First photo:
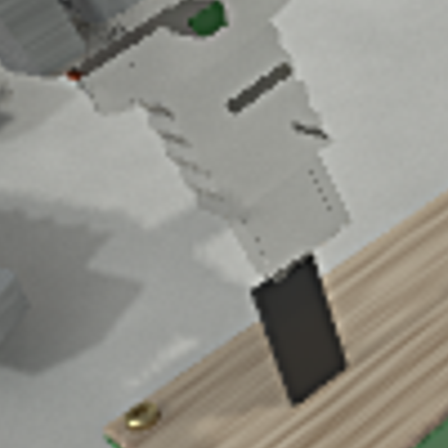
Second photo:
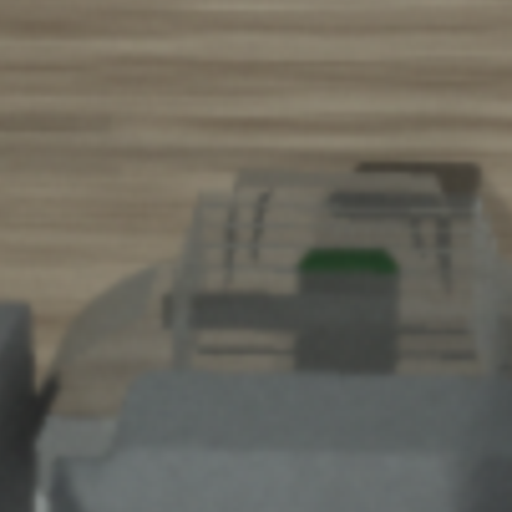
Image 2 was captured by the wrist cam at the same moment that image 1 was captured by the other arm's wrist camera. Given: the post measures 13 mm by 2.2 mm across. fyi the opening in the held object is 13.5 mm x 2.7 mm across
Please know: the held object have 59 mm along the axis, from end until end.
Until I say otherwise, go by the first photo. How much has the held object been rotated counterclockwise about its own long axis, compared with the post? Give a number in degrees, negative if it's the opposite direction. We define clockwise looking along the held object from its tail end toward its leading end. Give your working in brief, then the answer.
Across its leading end, its midline runs from (266, 278) to (342, 216)
Matched to the post, that would run from (267, 278) to (341, 216)
So it's rolled about 2° clockwise
Final answer: -2

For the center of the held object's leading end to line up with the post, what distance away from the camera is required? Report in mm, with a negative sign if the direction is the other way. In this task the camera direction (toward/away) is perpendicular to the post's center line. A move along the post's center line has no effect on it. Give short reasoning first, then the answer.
Leading end at (305, 246), post at (282, 273)
Gap along the axis ≈ 2.0 mm
Pushed straight on, it lands at (308, 256)
Its miss has a component of 8.2 px away from the camera
Scale that way ≈ 3.28 px/mm
Offset = 8.2 / 3.28 = 2.5 mm
Final answer: -2.5

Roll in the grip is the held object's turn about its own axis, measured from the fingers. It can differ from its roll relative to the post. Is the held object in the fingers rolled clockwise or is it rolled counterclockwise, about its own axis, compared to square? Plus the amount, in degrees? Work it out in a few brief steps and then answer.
Across its leading end, its midline runs from (266, 278) to (342, 216)
Square in the fingers, that would run from (267, 278) to (341, 216)
So it's rolled about 2° clockwise
Final answer: Clockwise, 2 degrees

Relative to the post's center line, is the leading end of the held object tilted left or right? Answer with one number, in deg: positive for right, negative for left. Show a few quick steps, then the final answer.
Leading end at (305, 246)
30 mm back along its center line: (221, 93)
If it were straight, that would be at (255, 84)
The difference has a component of 34.0 px left
At about 6.74 px/mm, that's 34.0 / 6.74 = 5.0 mm
Its tail end leans asin(5.0 / 30) = 10° that way, so its leading end points right
Final answer: +10

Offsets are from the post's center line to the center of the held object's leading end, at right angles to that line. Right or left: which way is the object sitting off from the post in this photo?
right

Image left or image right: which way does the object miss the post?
Image right
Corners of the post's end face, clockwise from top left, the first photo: (248, 291), (307, 251), (316, 255), (256, 295)
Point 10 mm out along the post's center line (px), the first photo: (266, 222)
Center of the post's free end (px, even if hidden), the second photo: (400, 207)
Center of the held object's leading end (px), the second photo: (335, 207)
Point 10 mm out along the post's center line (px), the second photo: (391, 224)
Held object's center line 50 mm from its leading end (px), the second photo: (345, 453)
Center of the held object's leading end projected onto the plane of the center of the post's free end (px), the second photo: (338, 204)
